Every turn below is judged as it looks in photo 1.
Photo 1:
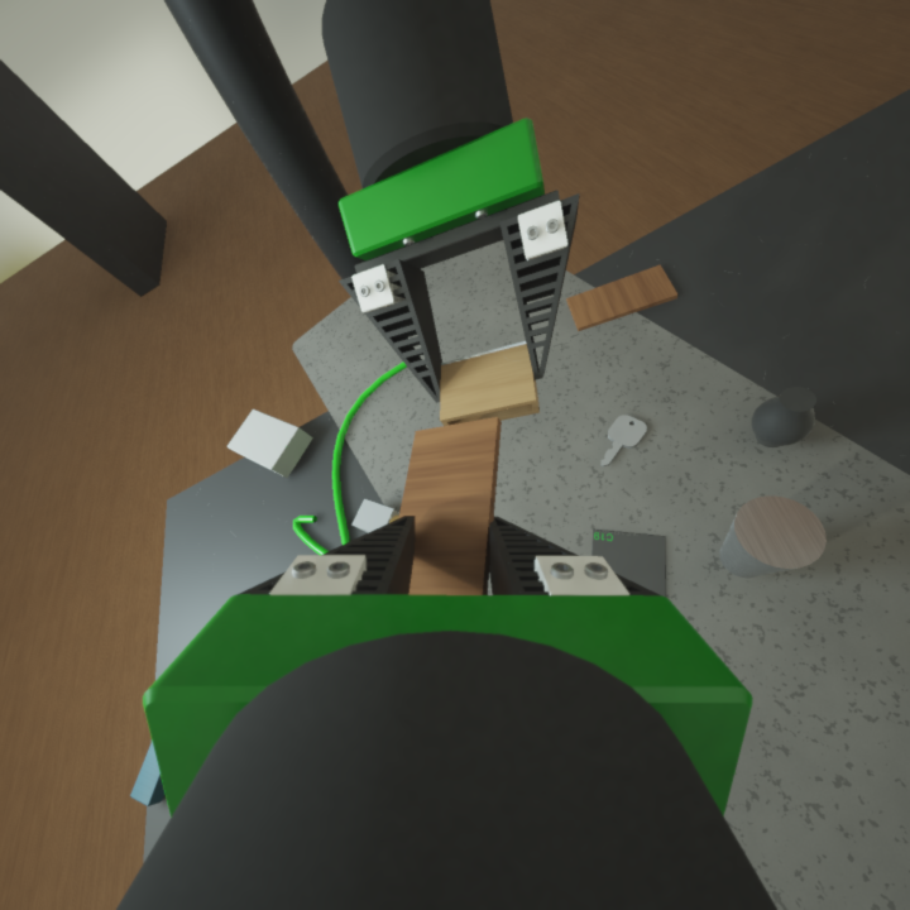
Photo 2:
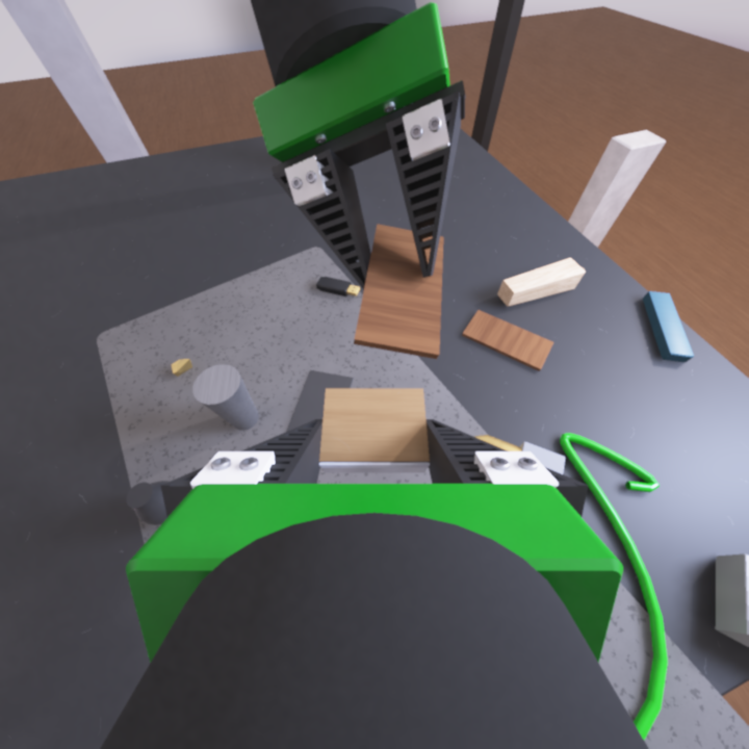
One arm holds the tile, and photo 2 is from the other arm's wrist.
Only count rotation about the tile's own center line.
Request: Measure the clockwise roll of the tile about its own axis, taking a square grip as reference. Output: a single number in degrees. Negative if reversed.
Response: -29
